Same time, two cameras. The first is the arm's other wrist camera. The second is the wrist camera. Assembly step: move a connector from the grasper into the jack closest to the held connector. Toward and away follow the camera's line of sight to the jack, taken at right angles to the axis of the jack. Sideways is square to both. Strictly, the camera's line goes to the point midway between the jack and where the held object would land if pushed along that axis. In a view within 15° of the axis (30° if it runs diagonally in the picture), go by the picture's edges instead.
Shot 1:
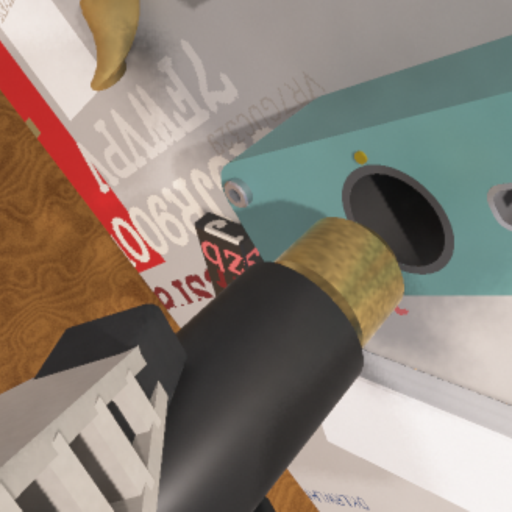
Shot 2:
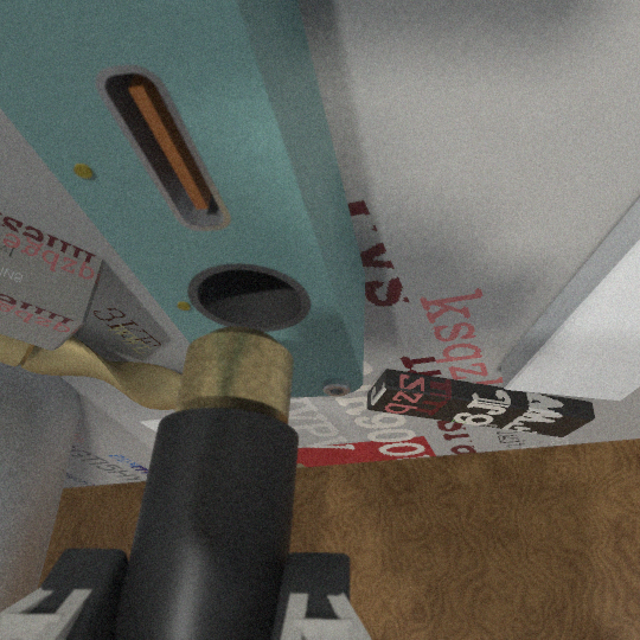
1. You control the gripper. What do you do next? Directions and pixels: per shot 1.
It's lined up and straight, so push it straight in.
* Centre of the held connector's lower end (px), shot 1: [364, 254]
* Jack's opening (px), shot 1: [395, 221]
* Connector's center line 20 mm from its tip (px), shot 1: [267, 358]
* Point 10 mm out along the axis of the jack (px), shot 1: [356, 263]
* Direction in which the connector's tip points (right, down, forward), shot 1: [0.56, -0.49, 0.67]
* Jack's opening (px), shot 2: [250, 300]
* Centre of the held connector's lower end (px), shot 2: [243, 345]
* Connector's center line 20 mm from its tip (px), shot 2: [223, 478]
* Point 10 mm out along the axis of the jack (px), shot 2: [241, 357]
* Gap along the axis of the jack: 8.0 mm
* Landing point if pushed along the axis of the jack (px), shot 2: [249, 300]
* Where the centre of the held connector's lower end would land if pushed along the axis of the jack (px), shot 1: [395, 220]
